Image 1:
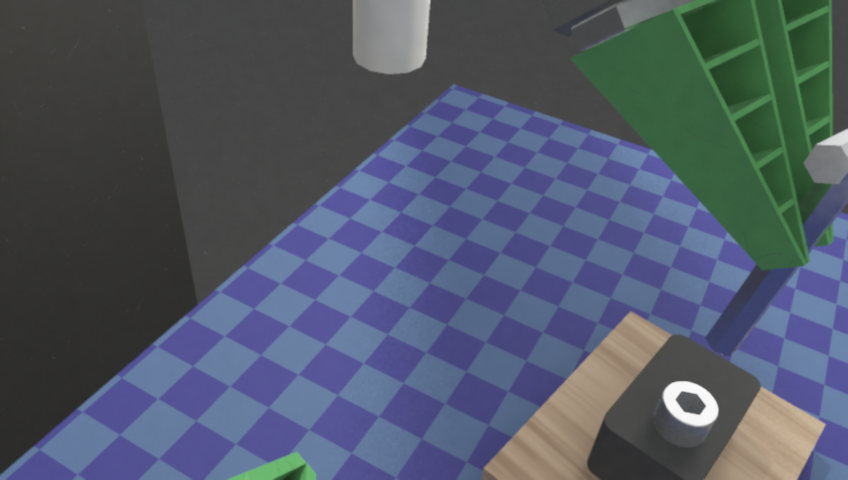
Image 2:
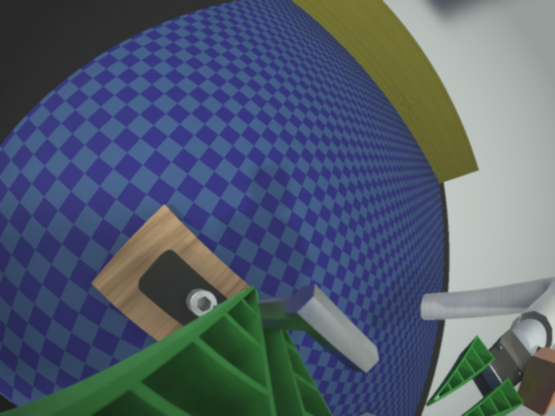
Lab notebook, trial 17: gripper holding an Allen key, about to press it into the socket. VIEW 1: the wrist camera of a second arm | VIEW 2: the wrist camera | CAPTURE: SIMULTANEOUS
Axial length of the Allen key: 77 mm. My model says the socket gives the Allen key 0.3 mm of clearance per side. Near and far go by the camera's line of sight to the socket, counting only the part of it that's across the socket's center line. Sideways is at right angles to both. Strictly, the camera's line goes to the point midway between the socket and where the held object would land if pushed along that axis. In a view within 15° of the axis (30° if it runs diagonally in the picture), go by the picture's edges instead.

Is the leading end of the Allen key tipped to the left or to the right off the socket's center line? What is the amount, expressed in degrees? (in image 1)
7° left
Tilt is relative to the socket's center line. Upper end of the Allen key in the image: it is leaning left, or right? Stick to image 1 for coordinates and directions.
right
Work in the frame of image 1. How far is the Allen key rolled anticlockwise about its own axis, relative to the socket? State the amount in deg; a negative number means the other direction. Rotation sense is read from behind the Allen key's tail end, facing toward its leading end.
-8
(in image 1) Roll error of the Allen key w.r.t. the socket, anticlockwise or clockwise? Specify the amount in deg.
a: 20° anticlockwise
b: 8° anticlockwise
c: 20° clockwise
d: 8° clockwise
d
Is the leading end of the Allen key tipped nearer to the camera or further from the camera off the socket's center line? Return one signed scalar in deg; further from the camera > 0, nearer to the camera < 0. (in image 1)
-7
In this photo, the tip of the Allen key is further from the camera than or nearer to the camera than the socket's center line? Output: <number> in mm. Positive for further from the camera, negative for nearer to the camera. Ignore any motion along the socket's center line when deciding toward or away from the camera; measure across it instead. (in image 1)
0
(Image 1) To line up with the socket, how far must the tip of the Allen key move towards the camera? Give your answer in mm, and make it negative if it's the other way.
0
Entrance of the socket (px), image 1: x=690, y=402
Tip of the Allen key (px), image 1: x=719, y=345
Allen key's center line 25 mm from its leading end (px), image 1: x=763, y=285
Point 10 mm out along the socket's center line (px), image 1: x=700, y=383
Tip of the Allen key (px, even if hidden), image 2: x=219, y=312
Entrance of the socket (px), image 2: x=204, y=304
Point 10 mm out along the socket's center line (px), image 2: x=208, y=306
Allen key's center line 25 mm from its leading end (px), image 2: x=237, y=313
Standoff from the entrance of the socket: 28 mm
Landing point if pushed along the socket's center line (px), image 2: x=204, y=304
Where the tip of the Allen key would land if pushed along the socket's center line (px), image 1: x=690, y=402
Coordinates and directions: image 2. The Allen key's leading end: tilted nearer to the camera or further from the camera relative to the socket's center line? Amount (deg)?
7° further
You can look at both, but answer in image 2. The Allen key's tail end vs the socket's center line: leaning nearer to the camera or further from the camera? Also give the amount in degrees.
7° nearer
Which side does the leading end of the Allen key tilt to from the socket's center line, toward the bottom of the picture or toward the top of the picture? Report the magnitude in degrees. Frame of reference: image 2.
7° down
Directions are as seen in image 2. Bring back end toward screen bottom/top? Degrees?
Toward screen bottom, 7°
